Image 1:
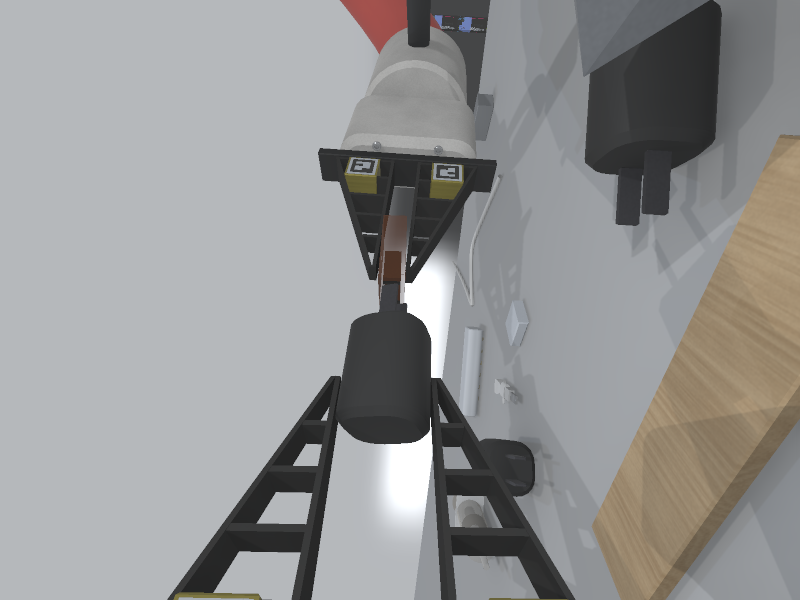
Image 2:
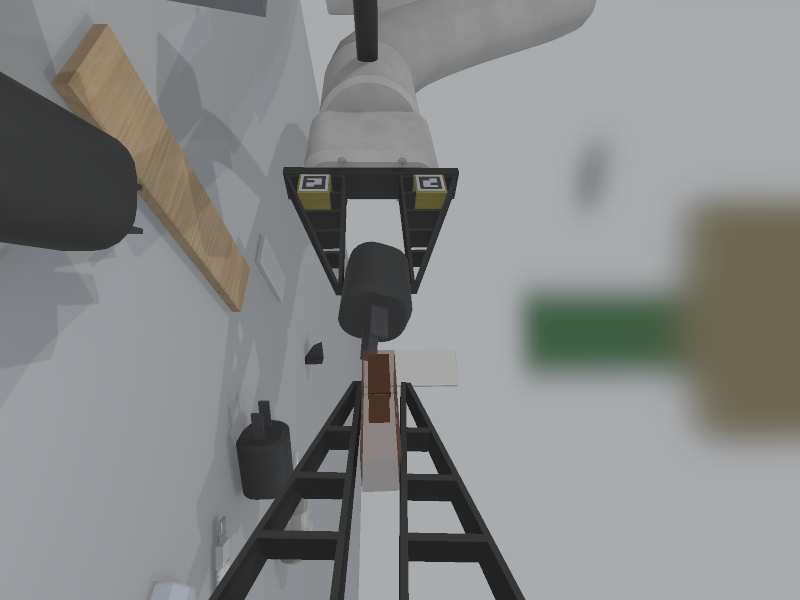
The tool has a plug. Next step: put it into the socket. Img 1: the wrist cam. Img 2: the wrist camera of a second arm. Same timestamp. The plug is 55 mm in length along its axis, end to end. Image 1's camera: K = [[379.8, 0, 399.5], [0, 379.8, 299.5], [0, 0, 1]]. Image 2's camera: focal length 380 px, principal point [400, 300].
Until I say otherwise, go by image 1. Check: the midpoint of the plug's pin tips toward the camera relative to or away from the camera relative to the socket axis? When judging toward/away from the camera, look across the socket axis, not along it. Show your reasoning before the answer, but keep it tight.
Image 1: tip at [395, 294], socket at [391, 292]
Image 2: tip at [373, 349], socket at [378, 368]
Let g be the gap along the axis, d the offset away from image 1's camera, and s the offset to the right in image 1
s ≈ 1.5 mm
In image 1 it looks 0.8 mm out along the axis: 0.77 g + 0.63 d = 0.8
In image 2 it looks 7.2 mm out along the axis: 0.74 g - 0.68 d - 0.01 s = 7.2
Solving: g = 5.1 mm, d = -5.0 mm
=> Toward

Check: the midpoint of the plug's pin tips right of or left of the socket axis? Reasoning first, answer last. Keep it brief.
Tip at [395, 294], socket at [391, 292]
Gap along the axis ≈ 5.2 mm
Pushed straight in, it lands at [395, 285]
Its miss has a component of 3.7 px right
Scale that way ≈ 2.39 px/mm
Offset = 3.7 / 2.39 = 1.5 mm
=> Right

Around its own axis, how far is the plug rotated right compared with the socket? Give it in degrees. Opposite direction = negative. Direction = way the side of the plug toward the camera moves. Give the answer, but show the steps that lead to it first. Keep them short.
Across its tip, its midline runs from [387, 295] to [402, 293]
Matched to the socket, that would run from [387, 294] to [402, 295]
So it's rolled about 18° left
=> -18

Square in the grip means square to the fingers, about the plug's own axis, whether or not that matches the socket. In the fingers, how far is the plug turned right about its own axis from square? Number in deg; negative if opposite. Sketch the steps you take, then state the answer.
Across its tip, its midline runs from [387, 295] to [402, 293]
Square in the fingers, that would run from [387, 294] to [402, 295]
So it's rolled about 18° left
=> -18

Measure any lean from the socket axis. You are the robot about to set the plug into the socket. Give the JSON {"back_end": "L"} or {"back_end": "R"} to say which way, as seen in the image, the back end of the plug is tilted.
{"back_end": "L"}
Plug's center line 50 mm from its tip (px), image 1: [384, 414]
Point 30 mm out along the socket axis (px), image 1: [388, 354]
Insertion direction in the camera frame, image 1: [0.03, -0.78, 0.62]
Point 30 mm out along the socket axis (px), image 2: [377, 316]
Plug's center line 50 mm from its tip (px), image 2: [376, 273]
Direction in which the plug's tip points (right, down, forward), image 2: [0.03, 0.60, -0.80]
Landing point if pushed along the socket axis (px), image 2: [373, 359]
